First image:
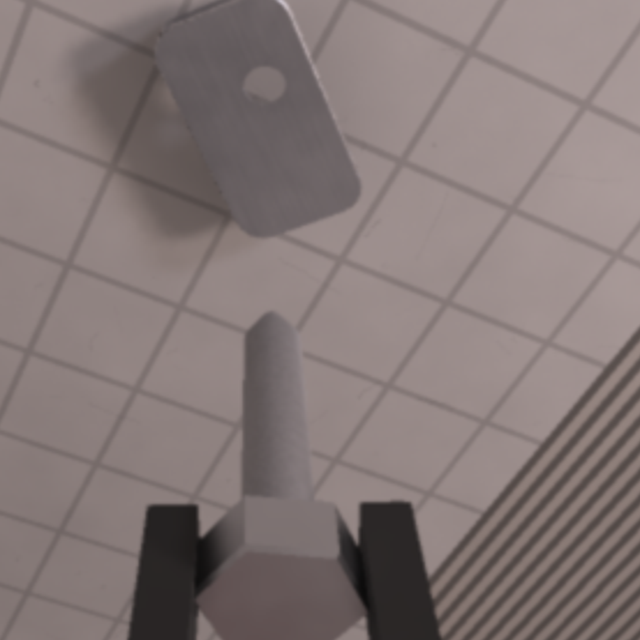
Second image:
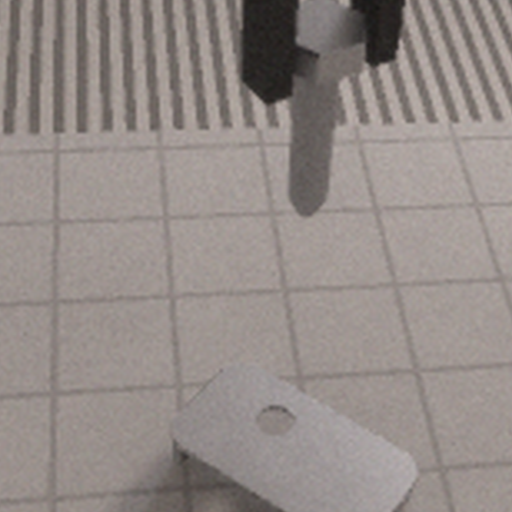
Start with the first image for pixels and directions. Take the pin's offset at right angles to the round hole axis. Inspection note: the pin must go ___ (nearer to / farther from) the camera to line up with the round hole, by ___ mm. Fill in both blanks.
Nearer to, 7 mm
